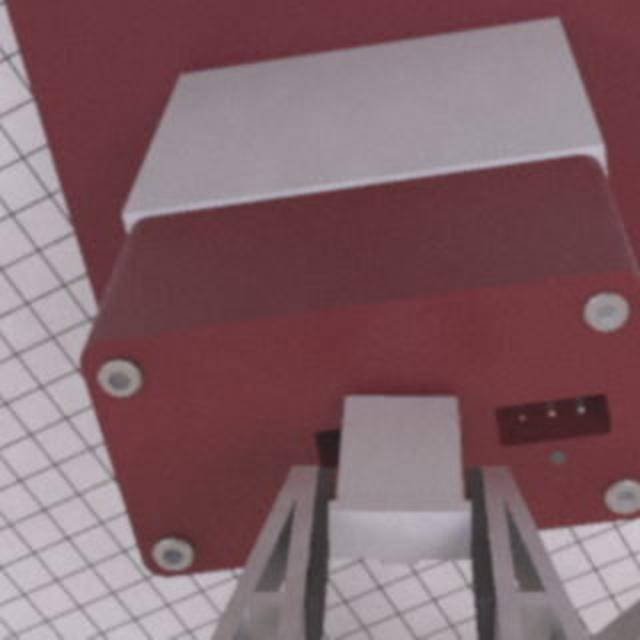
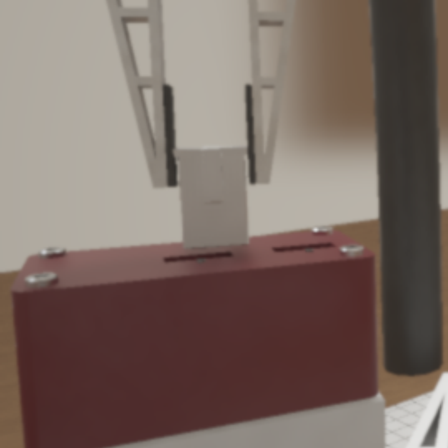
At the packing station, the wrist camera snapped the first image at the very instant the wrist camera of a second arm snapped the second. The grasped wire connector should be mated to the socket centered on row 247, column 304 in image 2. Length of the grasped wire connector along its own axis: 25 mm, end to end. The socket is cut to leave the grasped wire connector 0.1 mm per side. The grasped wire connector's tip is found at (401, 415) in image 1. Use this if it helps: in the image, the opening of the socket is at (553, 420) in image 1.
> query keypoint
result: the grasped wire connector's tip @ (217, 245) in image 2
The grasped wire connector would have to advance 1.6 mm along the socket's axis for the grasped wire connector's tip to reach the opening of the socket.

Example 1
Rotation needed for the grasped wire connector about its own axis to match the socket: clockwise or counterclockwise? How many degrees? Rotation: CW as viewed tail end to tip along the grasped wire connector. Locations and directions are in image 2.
9 degrees counterclockwise
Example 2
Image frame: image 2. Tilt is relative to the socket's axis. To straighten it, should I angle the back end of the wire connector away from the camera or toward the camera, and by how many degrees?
Toward the camera, 2 degrees
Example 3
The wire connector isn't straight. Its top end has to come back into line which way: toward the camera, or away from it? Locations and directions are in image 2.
toward
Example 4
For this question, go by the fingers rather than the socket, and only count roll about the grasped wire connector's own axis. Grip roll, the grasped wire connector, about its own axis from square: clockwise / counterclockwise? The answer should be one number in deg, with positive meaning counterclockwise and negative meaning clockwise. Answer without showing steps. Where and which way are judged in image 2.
0
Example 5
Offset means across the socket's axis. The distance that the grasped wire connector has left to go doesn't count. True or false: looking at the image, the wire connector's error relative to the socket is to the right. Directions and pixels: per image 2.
False
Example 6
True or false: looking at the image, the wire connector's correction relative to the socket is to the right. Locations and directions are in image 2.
True
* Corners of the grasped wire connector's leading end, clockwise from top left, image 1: (344, 395), (457, 395), (456, 436), (345, 435)
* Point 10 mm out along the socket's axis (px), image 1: (561, 466)
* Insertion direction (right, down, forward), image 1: [0.00, -0.43, 0.91]
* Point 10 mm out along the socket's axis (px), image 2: (302, 209)
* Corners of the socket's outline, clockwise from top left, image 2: (270, 247), (330, 242), (337, 246), (275, 252)
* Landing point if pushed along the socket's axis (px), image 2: (217, 251)
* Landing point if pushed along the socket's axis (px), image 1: (401, 409)
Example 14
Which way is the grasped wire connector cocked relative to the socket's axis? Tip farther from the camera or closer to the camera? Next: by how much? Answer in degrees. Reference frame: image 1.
2 degrees farther
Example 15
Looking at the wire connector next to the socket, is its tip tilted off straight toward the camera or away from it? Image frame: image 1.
Its tip is tilted off away from the camera.
